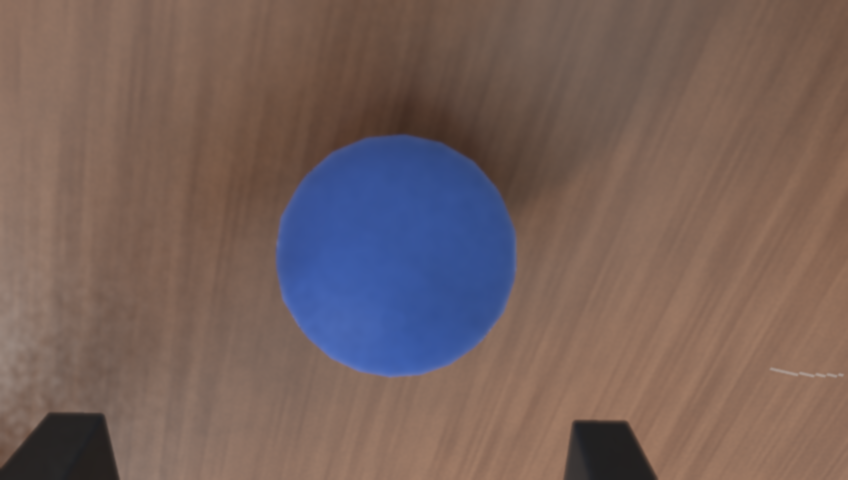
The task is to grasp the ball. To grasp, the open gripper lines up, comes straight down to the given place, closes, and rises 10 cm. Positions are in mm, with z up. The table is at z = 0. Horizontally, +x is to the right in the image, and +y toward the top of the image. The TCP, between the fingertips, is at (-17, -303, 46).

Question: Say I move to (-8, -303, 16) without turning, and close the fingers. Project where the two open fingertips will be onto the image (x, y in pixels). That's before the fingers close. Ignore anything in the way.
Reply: (228, 347) and (581, 353)

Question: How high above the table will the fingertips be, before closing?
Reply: 16 mm

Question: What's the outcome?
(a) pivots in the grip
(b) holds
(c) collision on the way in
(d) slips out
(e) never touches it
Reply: d
